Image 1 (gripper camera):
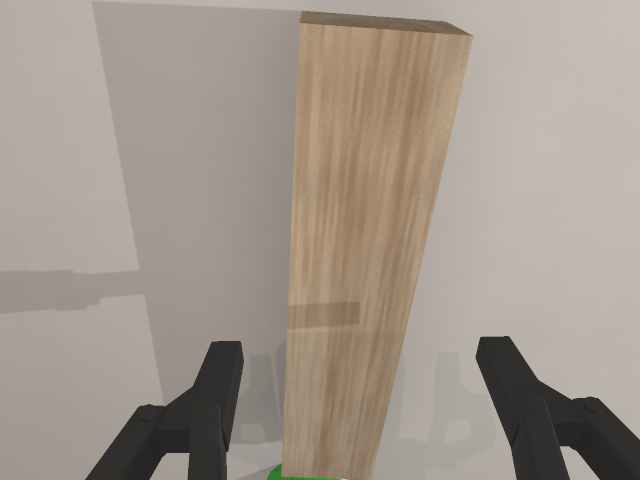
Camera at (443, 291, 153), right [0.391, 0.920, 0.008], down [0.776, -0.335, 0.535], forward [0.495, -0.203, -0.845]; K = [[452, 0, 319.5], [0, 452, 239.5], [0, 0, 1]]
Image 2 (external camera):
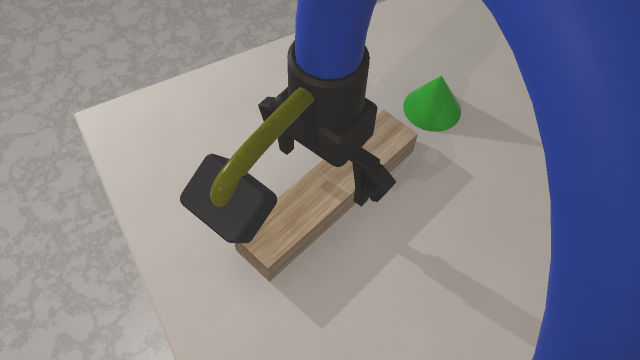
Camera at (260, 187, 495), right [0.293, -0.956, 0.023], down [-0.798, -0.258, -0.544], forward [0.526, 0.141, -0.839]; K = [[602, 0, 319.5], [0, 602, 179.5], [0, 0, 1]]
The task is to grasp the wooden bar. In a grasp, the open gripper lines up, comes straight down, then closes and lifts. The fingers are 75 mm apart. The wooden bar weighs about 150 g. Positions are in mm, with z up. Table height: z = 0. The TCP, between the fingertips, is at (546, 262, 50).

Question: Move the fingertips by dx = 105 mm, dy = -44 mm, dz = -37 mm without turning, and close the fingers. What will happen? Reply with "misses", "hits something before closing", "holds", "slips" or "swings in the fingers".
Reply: slips

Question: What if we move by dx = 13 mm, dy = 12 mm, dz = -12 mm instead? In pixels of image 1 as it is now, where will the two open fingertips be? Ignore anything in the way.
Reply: (294, 341) and (508, 337)

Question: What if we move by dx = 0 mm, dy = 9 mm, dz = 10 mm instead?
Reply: (264, 369) and (517, 364)

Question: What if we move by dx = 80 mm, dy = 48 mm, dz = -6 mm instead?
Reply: (447, 437) and (636, 434)

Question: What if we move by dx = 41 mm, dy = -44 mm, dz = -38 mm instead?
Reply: (211, 375) and (375, 372)

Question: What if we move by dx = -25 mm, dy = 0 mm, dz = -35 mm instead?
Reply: (222, 232) and (432, 228)

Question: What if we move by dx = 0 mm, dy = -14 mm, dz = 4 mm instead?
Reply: (200, 374) and (436, 370)
